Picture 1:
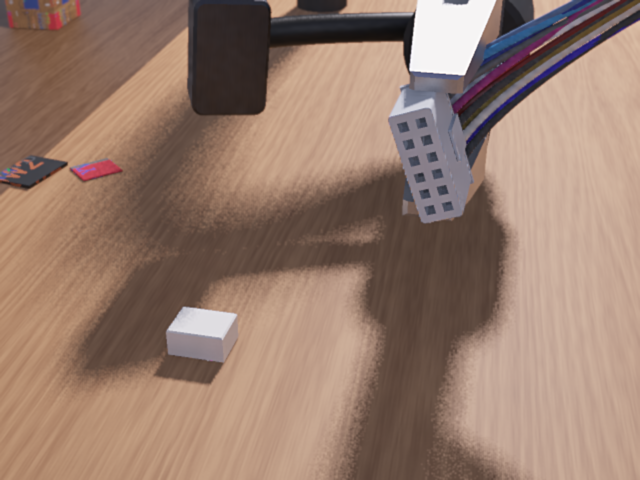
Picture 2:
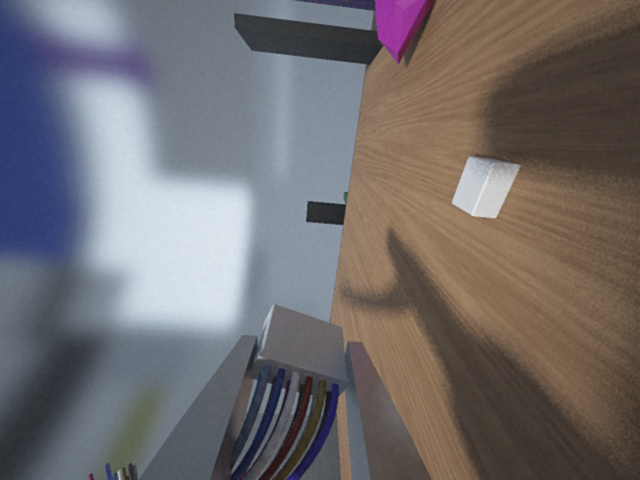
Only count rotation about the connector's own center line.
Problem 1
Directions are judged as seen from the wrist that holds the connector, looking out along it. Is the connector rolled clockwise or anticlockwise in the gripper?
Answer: Clockwise
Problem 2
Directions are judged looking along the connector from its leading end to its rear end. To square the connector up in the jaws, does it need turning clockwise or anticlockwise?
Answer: Clockwise
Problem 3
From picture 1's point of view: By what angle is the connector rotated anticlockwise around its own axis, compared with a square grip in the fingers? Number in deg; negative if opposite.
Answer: 20
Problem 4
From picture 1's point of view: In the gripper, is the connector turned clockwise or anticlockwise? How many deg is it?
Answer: 20° anticlockwise
